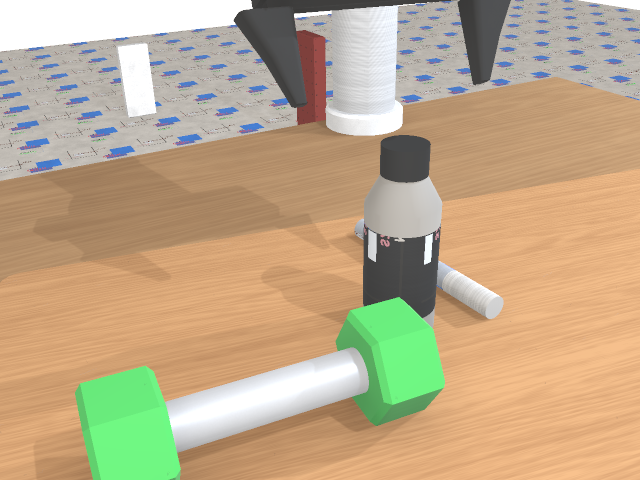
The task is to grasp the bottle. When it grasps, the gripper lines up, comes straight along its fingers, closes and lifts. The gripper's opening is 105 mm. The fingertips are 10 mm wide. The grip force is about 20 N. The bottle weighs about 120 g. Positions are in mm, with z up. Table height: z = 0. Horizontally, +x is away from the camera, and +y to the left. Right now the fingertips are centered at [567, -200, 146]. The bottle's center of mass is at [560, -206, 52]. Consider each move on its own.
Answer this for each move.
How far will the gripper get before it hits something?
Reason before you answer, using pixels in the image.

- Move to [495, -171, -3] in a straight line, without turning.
Path of the gripper's tip: [394, 94] to [346, 393]
Height above the table: 146 mm to -3 mm
After 77 mm, the body of the gripper hits the bottle at [394, 136].
Answer: About 77 mm

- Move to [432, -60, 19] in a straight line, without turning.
Path of the gripper's tip: [394, 94] to [112, 450]
Height above the table: 146 mm to 19 mm
After 46 mm, a finger hits the bottle at [429, 141].
Answer: About 46 mm

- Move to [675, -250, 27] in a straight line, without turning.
Path of the gripper's tip: [394, 94] to [440, 206]
Height above the table: 146 mm to 27 mm
Nothing is in the way.
Answer: All the way

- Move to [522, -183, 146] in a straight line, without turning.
Path of the gripper's tip: [394, 94] to [369, 120]
Height above the table: 146 mm to 146 mm
Nothing is in the way.
Answer: All the way

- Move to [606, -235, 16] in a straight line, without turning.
Path of the gripper's tip: [394, 94] to [433, 263]
Height above the table: 146 mm to 16 mm
Nothing is in the way.
Answer: All the way
